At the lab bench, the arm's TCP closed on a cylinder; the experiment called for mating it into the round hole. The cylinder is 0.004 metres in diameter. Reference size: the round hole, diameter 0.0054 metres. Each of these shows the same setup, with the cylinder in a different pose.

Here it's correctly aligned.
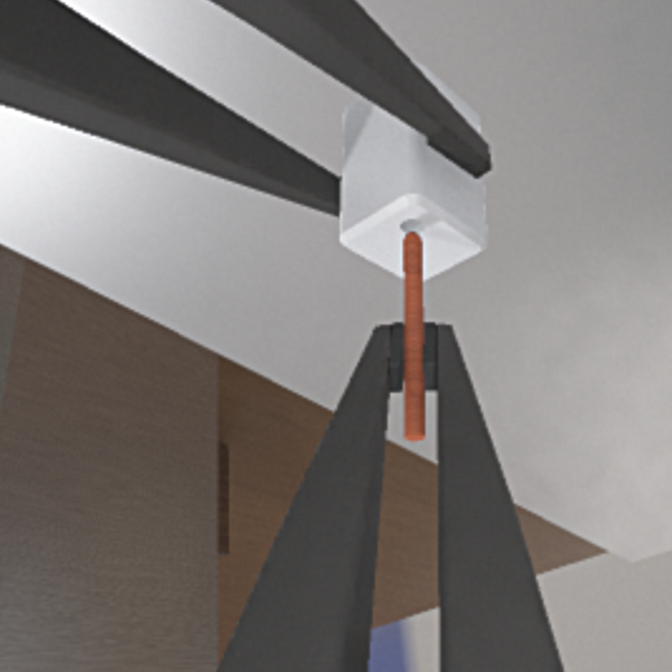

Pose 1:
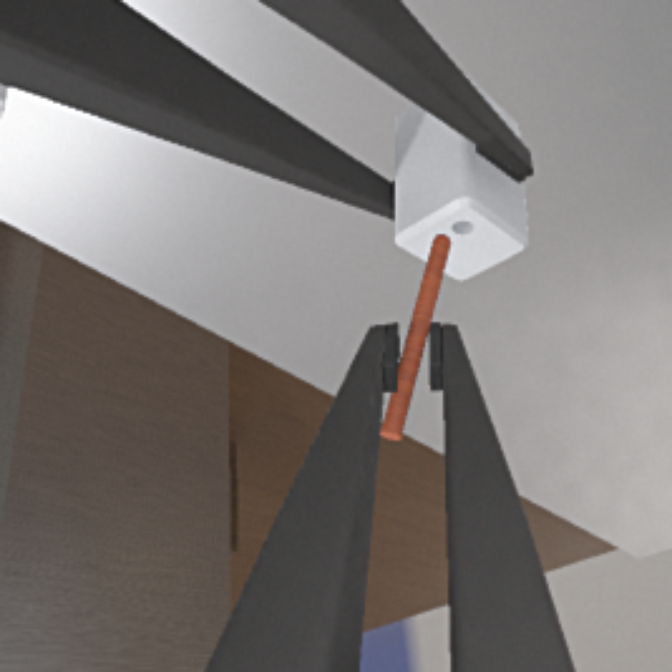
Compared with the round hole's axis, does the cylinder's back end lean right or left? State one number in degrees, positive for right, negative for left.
-14

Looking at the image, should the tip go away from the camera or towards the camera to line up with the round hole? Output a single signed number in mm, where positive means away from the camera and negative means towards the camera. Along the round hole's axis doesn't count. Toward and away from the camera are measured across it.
10

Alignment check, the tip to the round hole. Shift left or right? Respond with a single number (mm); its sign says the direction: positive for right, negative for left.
4

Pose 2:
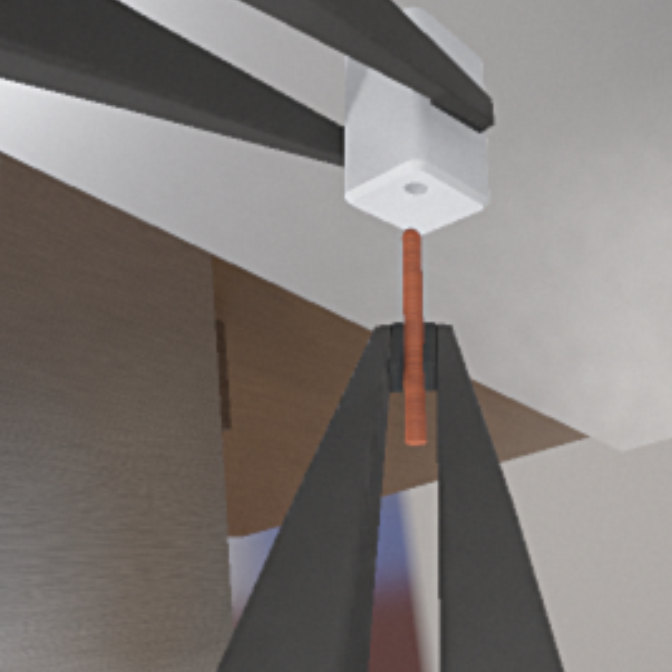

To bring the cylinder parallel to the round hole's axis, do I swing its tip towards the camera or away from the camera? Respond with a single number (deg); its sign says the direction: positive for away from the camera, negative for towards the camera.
-5

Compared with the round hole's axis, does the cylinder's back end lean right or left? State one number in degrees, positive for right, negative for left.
0

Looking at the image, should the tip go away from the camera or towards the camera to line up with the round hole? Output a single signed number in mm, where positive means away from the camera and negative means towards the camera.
3

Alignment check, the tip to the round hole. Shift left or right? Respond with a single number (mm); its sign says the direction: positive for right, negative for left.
1

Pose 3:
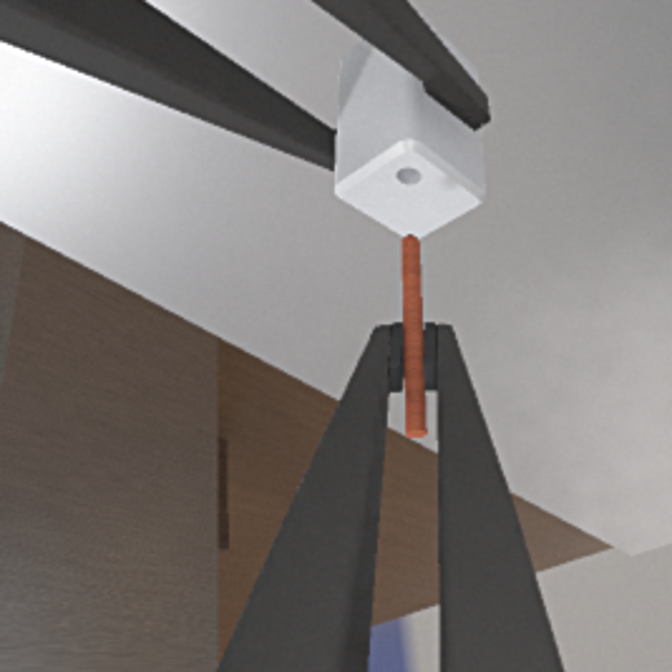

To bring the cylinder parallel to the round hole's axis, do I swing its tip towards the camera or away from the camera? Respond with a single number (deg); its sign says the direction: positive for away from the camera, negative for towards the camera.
-3

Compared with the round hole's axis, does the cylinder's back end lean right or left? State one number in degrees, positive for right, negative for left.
1

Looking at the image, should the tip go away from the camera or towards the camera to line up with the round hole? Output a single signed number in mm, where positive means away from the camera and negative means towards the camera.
-8

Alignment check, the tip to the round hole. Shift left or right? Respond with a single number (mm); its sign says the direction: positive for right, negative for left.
0

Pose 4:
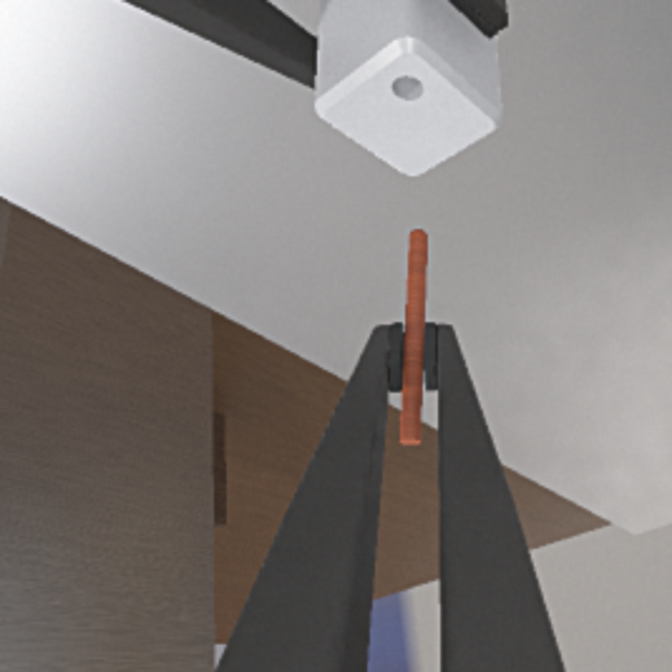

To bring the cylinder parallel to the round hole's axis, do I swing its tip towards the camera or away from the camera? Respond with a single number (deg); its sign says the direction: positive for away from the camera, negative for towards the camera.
2

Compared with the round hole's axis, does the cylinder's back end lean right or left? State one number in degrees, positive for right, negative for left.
-3

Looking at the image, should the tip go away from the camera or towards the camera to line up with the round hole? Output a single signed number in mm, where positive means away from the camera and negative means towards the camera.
-34

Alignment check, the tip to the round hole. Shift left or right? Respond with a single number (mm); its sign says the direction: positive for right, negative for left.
-2
